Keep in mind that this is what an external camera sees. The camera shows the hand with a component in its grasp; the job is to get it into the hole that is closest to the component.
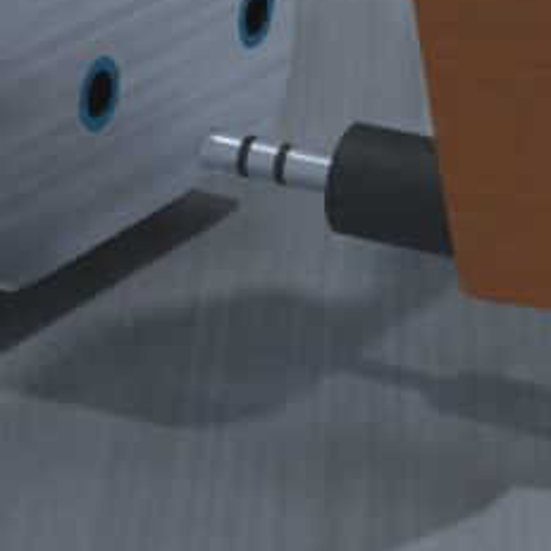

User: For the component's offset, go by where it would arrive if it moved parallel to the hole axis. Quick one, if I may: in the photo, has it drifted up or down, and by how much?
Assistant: Down, 2.2 mm
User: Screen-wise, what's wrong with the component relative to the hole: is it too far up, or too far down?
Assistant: It's too far down on the screen.
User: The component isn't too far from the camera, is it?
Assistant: Yes, it is.
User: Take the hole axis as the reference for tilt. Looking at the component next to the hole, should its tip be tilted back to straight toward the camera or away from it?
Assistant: Its tip should be tilted back away from the camera.
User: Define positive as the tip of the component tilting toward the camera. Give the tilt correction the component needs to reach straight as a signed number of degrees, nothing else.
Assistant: -2
